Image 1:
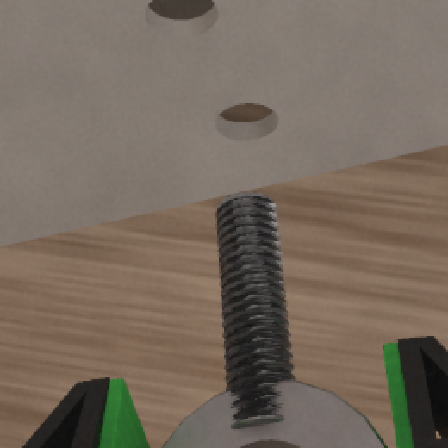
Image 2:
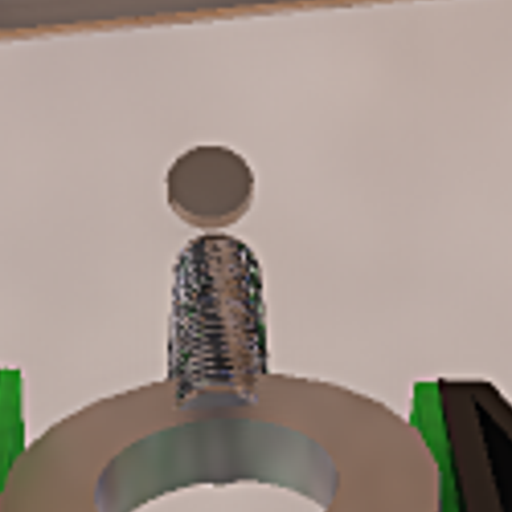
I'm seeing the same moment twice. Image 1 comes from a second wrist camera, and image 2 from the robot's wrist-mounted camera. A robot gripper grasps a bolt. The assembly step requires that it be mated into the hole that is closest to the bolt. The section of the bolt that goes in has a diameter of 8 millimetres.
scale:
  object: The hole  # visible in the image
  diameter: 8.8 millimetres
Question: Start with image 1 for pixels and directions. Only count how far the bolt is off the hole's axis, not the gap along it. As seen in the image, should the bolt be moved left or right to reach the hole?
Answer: Right
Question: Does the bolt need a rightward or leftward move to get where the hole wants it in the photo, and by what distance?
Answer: Rightward, 0.9 mm
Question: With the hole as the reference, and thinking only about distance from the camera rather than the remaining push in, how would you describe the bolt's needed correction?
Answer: Further from the camera
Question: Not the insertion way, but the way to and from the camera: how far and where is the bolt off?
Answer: 2.3 mm too close to the camera
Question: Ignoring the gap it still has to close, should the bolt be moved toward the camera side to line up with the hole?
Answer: No
